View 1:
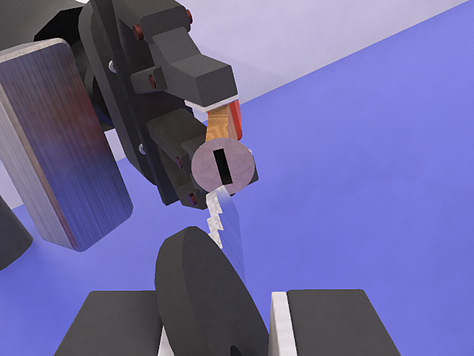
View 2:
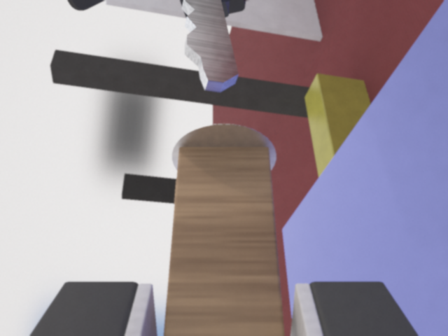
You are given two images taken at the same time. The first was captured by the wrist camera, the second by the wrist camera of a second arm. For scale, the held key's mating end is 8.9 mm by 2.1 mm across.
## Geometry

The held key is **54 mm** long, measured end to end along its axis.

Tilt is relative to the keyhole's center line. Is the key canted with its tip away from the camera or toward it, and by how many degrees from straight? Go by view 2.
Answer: Tip toward the camera, 3°
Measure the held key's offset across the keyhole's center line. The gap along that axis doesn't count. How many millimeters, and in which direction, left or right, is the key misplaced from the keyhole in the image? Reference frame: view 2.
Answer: 1.6 mm, left
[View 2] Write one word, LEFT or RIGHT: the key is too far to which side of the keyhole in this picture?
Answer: LEFT
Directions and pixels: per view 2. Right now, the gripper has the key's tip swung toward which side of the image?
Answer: Right
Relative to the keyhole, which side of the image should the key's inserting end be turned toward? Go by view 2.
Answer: Left
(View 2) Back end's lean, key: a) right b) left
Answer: b
